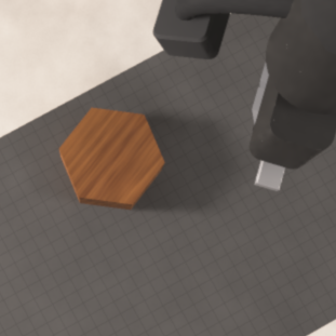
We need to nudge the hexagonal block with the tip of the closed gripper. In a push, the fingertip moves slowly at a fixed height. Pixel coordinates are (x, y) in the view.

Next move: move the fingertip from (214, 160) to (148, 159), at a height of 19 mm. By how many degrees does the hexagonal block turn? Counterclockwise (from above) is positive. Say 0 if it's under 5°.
0
